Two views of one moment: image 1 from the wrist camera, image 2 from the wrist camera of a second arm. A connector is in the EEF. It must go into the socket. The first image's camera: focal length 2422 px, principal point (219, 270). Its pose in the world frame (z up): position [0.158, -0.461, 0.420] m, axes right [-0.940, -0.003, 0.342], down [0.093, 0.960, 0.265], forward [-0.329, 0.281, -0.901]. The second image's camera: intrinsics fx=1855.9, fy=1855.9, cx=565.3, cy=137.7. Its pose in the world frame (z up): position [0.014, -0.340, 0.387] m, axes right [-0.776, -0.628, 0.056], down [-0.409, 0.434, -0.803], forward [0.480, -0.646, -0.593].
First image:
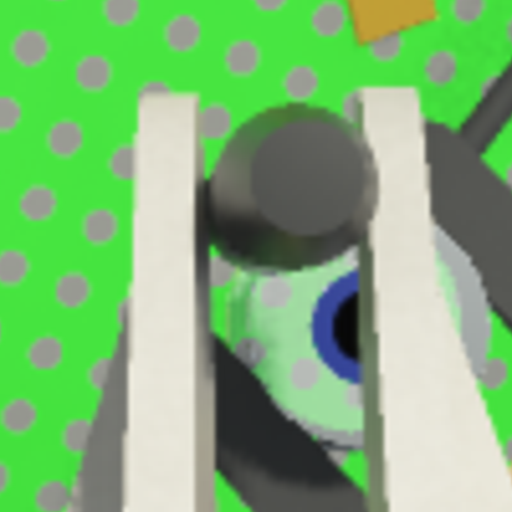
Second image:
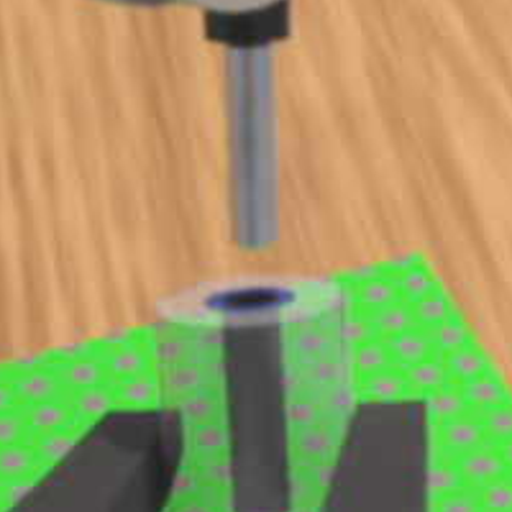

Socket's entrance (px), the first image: (369, 327)
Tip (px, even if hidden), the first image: (252, 220)
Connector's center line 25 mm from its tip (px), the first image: (273, 204)
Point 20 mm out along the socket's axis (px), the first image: (390, 332)
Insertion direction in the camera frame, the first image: [0.00, 0.01, 1.00]
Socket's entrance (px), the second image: (249, 299)
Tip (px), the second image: (254, 246)
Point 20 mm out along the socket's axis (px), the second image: (235, 53)
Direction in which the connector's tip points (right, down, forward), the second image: [0.00, 0.98, 0.20]
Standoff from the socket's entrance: 2.0 mm
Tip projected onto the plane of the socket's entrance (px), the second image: (255, 268)
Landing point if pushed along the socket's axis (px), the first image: (252, 221)

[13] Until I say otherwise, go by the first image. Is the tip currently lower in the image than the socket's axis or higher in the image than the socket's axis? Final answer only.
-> Higher

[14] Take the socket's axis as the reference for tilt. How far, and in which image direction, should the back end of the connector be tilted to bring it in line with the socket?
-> 2° to the left

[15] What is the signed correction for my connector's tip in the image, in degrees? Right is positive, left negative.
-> 2°

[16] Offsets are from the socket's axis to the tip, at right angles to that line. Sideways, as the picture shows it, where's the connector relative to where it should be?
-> Too far left

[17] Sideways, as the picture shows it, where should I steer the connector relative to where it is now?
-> Further right
